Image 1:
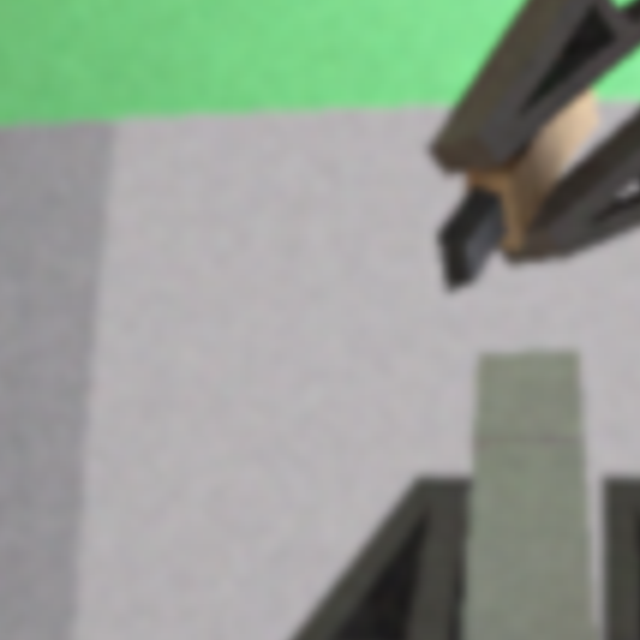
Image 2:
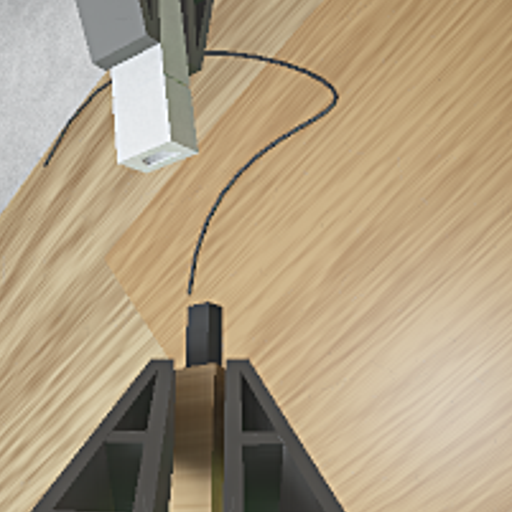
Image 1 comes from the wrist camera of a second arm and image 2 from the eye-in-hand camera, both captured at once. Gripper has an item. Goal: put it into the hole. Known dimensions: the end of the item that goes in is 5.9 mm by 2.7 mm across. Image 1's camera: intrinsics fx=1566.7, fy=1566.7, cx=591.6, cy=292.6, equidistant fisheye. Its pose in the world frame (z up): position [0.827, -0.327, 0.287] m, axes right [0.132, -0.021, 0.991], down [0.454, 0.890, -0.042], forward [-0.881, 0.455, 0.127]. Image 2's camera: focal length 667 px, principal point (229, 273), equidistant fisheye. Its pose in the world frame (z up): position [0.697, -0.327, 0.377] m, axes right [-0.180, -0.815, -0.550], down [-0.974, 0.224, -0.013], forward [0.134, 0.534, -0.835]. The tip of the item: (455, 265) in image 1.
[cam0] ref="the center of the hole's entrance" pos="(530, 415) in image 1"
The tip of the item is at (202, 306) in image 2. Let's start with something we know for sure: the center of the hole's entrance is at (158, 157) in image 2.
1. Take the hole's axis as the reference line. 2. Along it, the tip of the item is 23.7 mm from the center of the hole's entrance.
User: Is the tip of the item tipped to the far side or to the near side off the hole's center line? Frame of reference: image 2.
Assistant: far side

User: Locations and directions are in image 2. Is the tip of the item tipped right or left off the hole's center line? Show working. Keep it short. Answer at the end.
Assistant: Tip at (202, 306)
30 mm back along its center line: (198, 500)
If it were straight, that would be at (226, 498)
The difference has a component of 28.3 px left
At about 6.84 px/mm, that's 28.3 / 6.84 = 4.1 mm
Its tail end leans asin(4.1 / 30) = 8° that way, so its tip points right
=> right

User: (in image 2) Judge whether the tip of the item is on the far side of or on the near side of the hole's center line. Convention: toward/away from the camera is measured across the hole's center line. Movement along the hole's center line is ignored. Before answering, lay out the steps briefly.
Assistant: Image 2: tip at (202, 306), hole at (158, 157)
Image 1: tip at (455, 265), hole at (530, 415)
Let g be the gap along the axis, d the offset away from image 2's camera, and s the offset to the right in image 2
s ≈ 4.2 mm
In image 2 it looks 23.6 mm out along the axis: 0.92 g + 0.39 d - 0.01 s = 23.6
In image 1 it looks -6.4 mm across the axis (right is positive): -0.8 d - 0.6 s = -6.4
Solving: g = 23.6 mm, d = 4.9 mm
=> far side

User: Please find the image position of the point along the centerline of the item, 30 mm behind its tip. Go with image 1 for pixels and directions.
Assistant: (546, 132)

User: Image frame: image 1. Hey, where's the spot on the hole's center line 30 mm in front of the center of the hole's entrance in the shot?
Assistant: (529, 239)

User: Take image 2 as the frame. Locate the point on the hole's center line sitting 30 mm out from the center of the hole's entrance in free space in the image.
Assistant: (178, 346)

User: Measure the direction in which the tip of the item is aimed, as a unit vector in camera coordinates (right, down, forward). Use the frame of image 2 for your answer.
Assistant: [0.00, -0.90, 0.44]

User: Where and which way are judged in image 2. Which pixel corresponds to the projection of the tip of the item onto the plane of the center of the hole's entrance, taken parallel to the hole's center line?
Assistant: (185, 165)

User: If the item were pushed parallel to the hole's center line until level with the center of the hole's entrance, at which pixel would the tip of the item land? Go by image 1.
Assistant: (442, 409)

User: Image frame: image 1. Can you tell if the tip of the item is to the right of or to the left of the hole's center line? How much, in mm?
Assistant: left, 6.4 mm

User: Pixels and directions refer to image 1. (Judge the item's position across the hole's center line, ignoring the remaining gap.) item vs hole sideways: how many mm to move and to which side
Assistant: 6.4 mm, right
